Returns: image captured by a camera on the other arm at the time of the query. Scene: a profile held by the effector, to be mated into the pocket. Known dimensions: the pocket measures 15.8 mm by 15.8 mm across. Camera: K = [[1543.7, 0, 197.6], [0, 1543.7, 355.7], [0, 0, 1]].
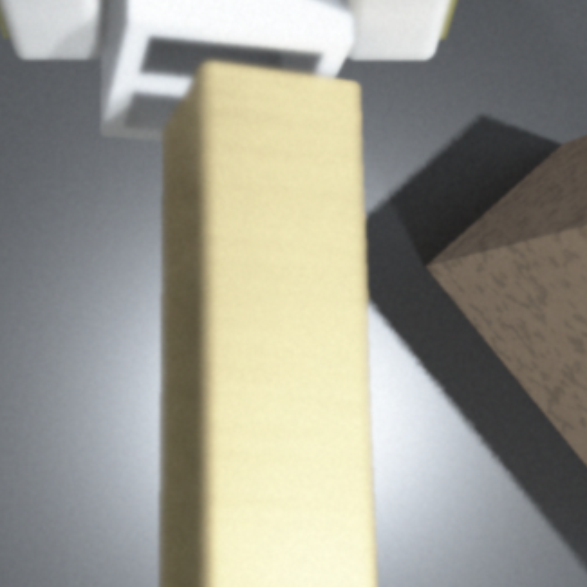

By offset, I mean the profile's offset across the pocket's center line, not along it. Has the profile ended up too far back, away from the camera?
Yes
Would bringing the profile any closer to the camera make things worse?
No
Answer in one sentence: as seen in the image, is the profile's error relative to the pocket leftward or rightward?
Its error is rightward.
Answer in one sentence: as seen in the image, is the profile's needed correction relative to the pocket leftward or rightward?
Its needed correction is leftward.
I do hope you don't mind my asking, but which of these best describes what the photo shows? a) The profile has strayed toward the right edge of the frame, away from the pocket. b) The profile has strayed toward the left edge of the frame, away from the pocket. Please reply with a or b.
a
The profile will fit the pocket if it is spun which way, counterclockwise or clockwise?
counterclockwise
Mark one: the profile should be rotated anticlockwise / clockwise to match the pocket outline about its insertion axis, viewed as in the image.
anticlockwise
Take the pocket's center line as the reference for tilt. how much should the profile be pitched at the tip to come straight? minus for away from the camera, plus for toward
-4°
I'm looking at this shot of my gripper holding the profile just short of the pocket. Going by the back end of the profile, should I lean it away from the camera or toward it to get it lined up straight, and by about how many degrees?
Toward the camera, 4°
